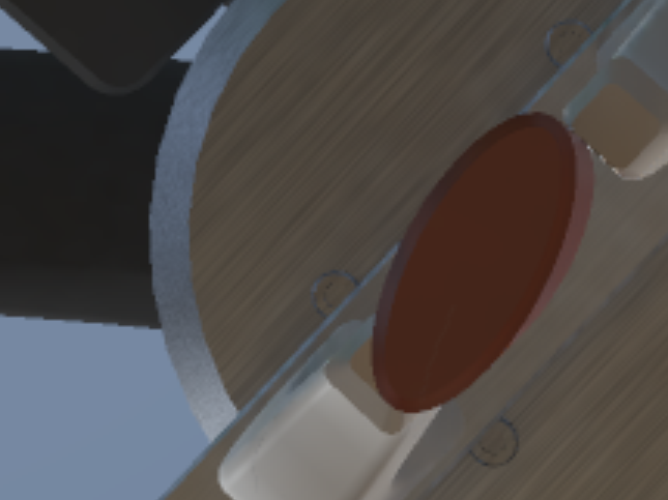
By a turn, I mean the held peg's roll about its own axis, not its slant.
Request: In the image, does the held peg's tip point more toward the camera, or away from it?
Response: Toward
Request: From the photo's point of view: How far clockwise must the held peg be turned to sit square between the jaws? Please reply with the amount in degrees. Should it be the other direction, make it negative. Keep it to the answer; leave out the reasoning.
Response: 14.0
